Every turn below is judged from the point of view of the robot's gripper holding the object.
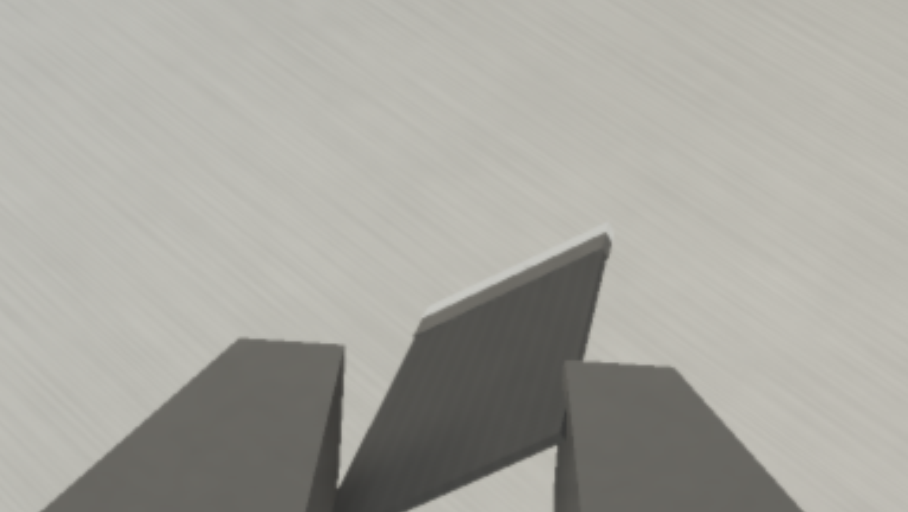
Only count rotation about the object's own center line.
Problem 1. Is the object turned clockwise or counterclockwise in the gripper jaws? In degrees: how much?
31° counterclockwise
